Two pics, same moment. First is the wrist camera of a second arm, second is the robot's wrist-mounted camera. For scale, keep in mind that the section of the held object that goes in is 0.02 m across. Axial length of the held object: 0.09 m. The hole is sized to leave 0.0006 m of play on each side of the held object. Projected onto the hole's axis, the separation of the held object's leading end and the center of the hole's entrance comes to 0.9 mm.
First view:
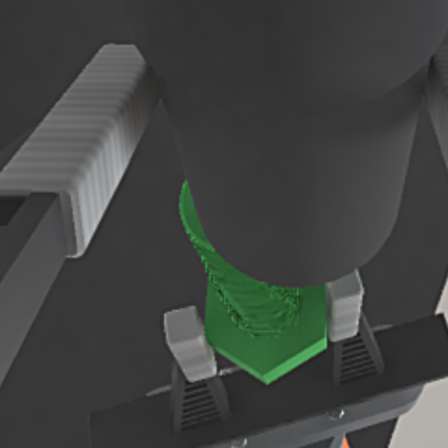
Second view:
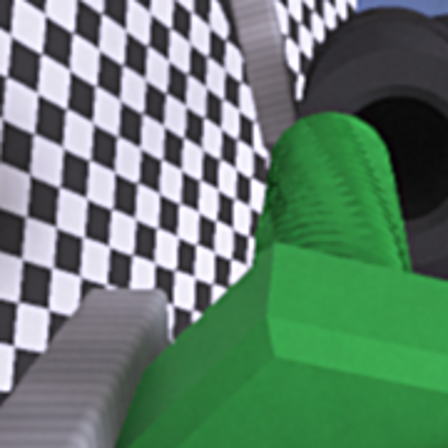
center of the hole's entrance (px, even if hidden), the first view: (298, 185)
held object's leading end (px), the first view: (233, 197)
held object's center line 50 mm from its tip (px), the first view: (258, 275)
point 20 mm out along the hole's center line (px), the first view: (300, 231)
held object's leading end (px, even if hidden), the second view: (329, 170)
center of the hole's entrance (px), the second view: (399, 162)
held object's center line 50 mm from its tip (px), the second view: (331, 304)
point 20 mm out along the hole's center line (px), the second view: (403, 194)
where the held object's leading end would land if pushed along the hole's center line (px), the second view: (329, 168)
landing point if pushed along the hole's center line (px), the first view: (233, 195)

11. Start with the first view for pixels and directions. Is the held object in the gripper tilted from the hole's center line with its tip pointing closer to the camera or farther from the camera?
closer

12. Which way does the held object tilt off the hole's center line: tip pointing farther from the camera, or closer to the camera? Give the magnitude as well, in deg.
closer, 4.7°

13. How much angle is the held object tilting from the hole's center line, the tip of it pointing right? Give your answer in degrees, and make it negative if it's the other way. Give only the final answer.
-1.8

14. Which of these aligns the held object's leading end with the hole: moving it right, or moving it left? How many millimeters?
right, 11 mm

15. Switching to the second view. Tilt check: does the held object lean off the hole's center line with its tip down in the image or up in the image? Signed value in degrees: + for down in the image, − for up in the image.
-4.5

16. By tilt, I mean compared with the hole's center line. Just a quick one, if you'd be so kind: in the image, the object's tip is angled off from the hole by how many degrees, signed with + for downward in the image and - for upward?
-4.5°
